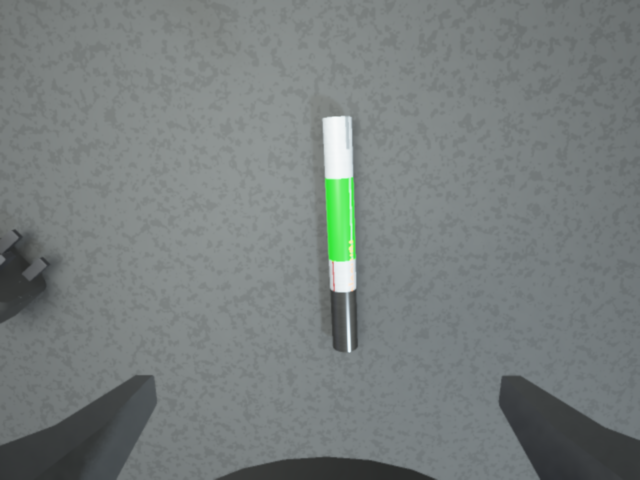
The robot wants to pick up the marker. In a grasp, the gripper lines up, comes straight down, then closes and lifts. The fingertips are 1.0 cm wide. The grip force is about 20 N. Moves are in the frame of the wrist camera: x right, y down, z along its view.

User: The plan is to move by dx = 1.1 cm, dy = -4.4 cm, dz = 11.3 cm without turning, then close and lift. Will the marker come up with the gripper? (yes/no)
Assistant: no

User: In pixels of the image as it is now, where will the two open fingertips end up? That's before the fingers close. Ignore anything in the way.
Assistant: (258, 236) and (426, 235)
